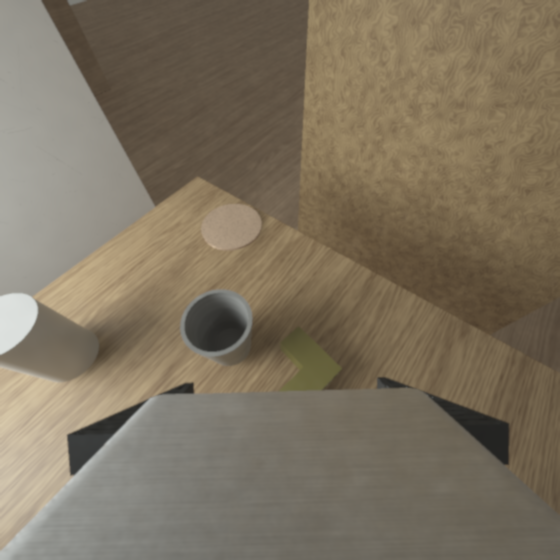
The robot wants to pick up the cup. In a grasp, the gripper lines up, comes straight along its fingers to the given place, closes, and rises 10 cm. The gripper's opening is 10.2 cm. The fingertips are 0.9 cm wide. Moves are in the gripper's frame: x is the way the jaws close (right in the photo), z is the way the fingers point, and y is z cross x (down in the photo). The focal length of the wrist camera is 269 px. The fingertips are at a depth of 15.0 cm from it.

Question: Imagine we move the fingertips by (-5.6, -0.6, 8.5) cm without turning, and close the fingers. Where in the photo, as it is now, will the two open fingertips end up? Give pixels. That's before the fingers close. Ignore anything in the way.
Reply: (161, 339) and (277, 336)

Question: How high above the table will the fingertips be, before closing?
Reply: 6.2 cm

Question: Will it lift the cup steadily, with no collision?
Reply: Yes

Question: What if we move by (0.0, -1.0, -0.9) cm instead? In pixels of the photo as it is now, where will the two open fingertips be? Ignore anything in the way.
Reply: (187, 379) and (383, 374)

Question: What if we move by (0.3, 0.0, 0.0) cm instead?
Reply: (199, 390) and (382, 385)

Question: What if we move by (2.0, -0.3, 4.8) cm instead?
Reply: (242, 354) and (381, 350)

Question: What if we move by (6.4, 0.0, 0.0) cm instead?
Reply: (308, 386) and (492, 381)
